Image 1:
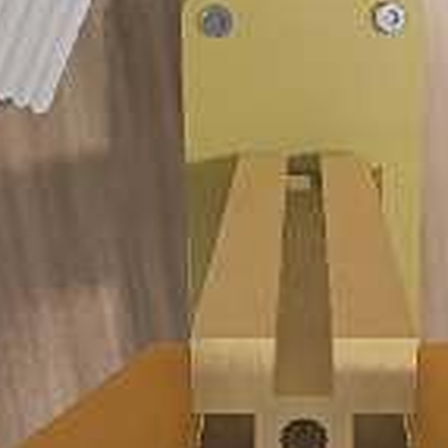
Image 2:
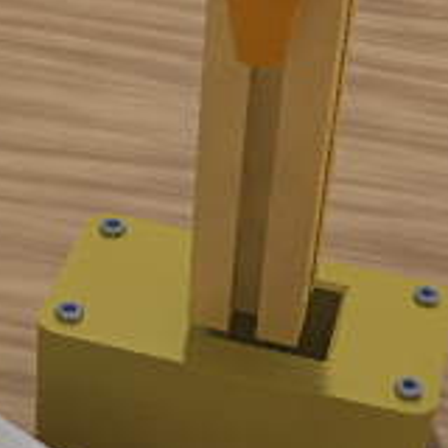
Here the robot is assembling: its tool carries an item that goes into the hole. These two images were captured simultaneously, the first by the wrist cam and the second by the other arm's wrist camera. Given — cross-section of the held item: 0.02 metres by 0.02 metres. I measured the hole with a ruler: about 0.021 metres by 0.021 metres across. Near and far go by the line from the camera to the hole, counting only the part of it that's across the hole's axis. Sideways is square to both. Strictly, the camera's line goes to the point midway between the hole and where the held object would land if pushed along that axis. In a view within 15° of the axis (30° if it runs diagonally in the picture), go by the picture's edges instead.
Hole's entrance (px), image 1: (311, 238)
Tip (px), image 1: (303, 216)
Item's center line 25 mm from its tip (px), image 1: (303, 264)
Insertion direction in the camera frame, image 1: [-0.13, -0.15, 0.98]
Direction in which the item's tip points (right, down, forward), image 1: [0.00, -0.14, 0.99]
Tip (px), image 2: (254, 296)
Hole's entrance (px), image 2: (279, 310)
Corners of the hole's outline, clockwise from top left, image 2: (236, 265), (344, 288), (325, 358), (211, 332)
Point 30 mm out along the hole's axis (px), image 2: (301, 175)
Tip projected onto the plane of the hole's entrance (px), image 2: (252, 310)
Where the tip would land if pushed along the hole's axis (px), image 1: (301, 210)
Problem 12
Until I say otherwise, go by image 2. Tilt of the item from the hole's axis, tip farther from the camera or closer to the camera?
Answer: Farther
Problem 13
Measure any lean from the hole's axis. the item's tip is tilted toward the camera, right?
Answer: no
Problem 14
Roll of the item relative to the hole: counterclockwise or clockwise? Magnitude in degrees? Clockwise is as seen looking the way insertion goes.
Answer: 1° clockwise
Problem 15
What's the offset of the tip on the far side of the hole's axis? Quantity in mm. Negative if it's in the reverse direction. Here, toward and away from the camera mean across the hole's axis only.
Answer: -1
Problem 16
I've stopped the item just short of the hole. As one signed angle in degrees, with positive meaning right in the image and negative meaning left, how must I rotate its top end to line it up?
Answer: 2°
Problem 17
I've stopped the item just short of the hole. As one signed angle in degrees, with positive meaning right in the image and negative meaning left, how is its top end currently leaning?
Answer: -2°
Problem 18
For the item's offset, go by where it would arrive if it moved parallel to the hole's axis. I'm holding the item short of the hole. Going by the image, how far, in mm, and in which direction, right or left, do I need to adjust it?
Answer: 5 mm, right
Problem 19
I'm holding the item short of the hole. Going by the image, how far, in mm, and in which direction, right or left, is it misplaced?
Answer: 5 mm, left
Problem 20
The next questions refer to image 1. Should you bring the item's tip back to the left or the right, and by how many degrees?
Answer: The left, 7°
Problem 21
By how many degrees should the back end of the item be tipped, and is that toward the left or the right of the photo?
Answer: 7°, toward the right.
